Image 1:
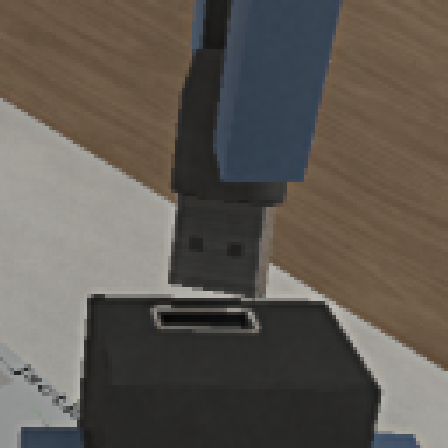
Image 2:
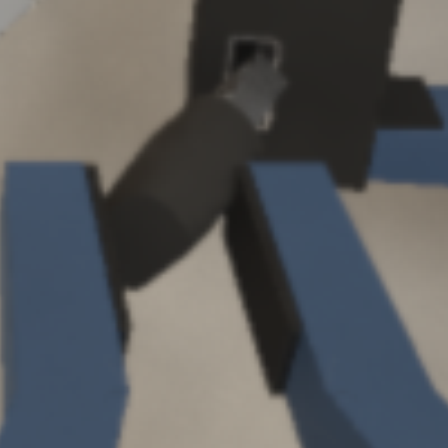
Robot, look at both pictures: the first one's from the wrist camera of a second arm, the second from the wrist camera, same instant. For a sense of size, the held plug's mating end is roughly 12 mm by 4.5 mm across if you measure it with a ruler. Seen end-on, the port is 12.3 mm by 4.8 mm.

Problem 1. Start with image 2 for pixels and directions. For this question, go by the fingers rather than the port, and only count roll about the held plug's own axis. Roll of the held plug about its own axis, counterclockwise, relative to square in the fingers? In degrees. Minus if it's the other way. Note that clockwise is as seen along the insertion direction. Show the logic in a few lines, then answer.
Across its leading end, its midline runs from (227, 79) to (255, 108)
Square in the fingers, that would run from (223, 87) to (260, 100)
So it's rolled about 32° clockwise
So: -32

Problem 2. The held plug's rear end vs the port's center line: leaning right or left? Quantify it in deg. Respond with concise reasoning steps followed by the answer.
Leading end at (241, 93)
30 mm back along its center line: (139, 237)
If it were straight, that would be at (242, 287)
The difference has a component of 103.3 px left
At about 10.36 px/mm, that's 103.3 / 10.36 = 10.0 mm
Its rear end leans asin(10.0 / 30) = 19° that way, so its leading end points right
So: 19° left

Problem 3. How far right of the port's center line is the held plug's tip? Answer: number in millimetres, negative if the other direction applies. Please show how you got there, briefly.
Leading end at (241, 93), port at (249, 83)
Gap along the axis ≈ 3.7 mm
Pushed straight in, it lands at (241, 73)
Its miss has a component of 7.9 px left
Scale that way ≈ 8.74 px/mm
Offset = 7.9 / 8.74 = 0.9 mm
So: -0.9

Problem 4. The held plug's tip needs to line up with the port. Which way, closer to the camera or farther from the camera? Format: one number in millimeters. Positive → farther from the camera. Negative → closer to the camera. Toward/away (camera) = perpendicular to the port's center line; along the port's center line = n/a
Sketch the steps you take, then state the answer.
Image 2: leading end at (241, 93), port at (249, 83)
Image 1: leading end at (216, 290), port at (205, 319)
Let g be the gap along the axis, d the offset away from image 2's camera, and s the offset to the right in image 2
s ≈ -0.9 mm
In image 2 it looks 1.2 mm out along the axis: 0.61 g + 0.79 d = 1.2
In image 1 it looks 3.9 mm out along the axis: 0.88 g - 0.18 d - 0.43 s = 3.9
Solving: g = 3.7 mm, d = -1.4 mm
So: 1.4

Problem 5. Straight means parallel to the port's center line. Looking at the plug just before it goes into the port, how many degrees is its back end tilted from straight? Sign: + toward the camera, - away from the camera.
+8°

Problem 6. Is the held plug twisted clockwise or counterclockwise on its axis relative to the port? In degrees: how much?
33° clockwise
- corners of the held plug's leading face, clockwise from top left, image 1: (166, 283), (178, 281), (266, 296), (256, 298)
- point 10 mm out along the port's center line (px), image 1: (214, 249)
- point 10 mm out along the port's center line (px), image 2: (250, 139)
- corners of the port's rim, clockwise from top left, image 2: (234, 38), (276, 43), (264, 126), (223, 121)
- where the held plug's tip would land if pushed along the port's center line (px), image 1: (212, 315)

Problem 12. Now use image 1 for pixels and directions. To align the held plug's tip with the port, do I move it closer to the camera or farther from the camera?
closer

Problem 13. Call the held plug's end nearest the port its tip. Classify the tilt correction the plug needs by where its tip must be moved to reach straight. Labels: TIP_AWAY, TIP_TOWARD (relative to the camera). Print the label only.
TIP_AWAY

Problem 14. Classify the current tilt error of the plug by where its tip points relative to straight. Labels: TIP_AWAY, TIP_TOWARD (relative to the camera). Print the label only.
TIP_TOWARD

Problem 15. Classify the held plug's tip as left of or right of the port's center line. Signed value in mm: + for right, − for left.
0.9
